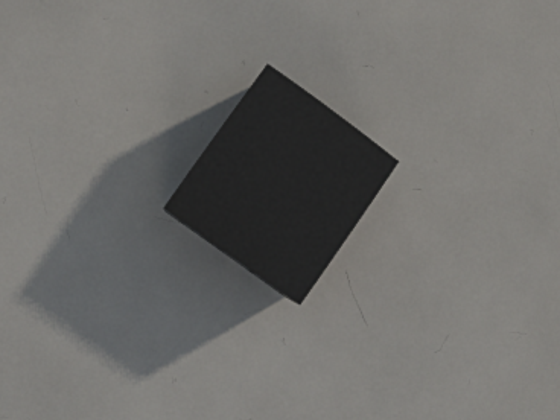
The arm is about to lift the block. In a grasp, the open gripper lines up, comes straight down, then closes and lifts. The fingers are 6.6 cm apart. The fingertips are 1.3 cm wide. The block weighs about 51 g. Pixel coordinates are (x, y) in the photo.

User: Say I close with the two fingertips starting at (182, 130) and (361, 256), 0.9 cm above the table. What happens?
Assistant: It's held firmly, and lifts cleanly.
